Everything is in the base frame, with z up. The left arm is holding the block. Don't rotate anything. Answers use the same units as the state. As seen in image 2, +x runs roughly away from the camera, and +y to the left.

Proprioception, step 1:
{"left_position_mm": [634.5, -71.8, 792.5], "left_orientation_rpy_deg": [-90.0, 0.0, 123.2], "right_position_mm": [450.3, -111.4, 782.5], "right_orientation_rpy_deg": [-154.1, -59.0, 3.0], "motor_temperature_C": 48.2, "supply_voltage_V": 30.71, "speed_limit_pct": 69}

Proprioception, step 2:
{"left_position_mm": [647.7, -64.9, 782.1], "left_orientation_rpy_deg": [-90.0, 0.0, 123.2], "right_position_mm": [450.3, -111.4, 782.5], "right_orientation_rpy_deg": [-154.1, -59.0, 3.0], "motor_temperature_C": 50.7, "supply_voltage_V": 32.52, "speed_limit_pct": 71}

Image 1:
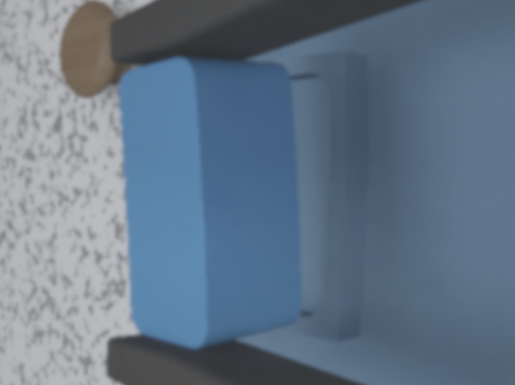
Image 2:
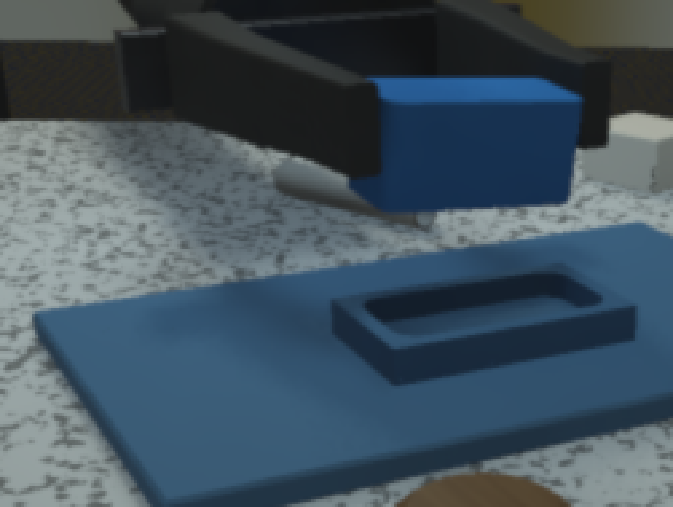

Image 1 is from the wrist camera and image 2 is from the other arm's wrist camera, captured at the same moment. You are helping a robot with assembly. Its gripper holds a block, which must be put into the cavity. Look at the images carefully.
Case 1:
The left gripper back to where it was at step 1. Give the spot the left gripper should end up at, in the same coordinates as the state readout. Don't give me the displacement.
[634.5, -71.8, 792.5]
